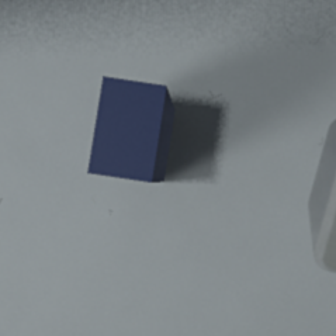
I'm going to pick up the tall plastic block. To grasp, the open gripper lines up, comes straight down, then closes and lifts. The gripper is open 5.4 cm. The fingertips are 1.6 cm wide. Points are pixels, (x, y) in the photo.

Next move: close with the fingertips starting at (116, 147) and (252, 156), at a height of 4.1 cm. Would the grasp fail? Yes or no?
Yes
